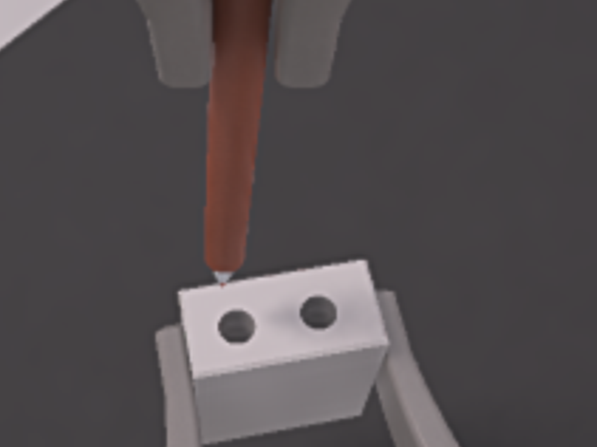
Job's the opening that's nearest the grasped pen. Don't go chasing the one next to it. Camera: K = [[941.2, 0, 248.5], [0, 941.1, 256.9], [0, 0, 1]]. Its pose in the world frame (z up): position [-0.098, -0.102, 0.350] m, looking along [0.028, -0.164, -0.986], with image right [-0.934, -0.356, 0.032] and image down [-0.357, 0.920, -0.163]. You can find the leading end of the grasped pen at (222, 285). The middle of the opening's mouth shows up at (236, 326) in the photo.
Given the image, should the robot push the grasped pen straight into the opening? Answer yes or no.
No. Tilt the grasped pen's rear end 2° left, pivoting on its leading end. Move the grasped pen 0.3 cm right and 0.2 cm closer to the camera. Then guide it straight in.
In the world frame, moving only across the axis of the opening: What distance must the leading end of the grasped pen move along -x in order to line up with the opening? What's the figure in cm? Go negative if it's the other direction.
+0.3
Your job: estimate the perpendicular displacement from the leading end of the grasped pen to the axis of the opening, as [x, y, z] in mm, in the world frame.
[-3.5, 0.5, 0.6]
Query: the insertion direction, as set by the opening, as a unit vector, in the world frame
[-0.12, 0.27, -0.95]
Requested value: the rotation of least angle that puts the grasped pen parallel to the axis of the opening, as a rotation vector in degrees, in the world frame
[-1, 2, 1]
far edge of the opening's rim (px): (236, 309)
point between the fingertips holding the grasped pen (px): (244, 30)
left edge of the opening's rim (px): (217, 326)
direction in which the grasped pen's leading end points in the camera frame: [-0.05, 0.45, 0.89]
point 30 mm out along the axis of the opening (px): (237, 267)
